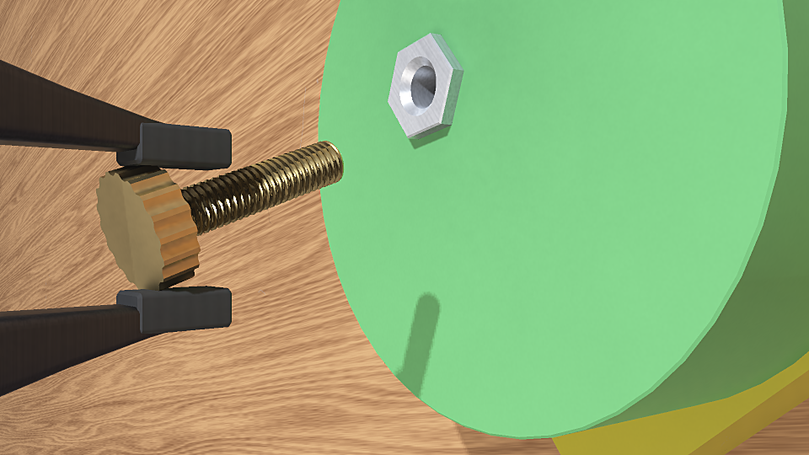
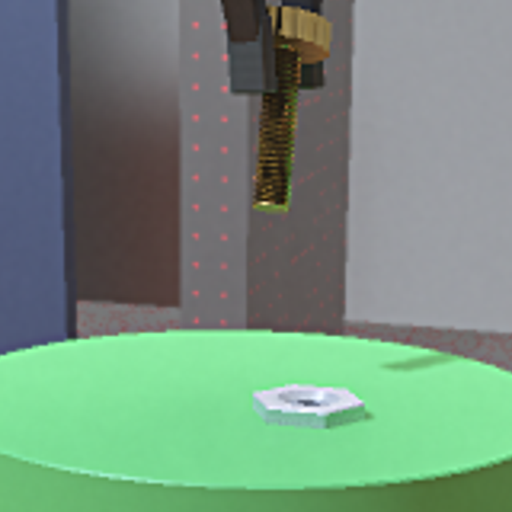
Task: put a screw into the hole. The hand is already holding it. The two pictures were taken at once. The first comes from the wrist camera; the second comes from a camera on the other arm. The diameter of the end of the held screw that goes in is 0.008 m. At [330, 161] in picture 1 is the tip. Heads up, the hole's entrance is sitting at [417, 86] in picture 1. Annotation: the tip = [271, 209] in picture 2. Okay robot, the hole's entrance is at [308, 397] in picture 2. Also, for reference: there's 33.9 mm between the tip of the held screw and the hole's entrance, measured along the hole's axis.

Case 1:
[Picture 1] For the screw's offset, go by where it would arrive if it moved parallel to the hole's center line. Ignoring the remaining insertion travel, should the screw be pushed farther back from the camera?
Yes.

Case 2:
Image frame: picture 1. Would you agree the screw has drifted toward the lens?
Yes

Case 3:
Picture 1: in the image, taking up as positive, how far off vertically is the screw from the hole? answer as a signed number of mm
-16.2 mm

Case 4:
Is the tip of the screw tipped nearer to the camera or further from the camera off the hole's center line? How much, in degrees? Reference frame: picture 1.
further, 8°

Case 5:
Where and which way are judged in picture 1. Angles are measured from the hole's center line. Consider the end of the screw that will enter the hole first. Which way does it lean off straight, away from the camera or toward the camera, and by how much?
Away from the camera, 8°

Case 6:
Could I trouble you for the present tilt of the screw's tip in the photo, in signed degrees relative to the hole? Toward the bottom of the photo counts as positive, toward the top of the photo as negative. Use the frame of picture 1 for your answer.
-18°
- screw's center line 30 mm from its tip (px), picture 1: [183, 214]
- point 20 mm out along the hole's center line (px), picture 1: [340, 76]
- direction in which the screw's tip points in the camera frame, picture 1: [0.71, -0.33, 0.63]
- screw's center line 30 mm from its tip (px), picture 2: [282, 65]
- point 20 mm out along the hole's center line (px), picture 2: [311, 299]
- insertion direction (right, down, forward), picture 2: [-0.05, 0.94, 0.35]
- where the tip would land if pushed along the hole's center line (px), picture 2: [269, 368]
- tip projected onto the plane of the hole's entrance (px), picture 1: [472, 169]

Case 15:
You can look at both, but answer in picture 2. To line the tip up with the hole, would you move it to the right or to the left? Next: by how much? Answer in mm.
right, 8.4 mm

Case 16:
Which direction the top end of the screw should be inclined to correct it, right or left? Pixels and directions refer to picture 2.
It should be inclined to the left.

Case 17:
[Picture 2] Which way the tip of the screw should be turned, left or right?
It should be turned to the right.
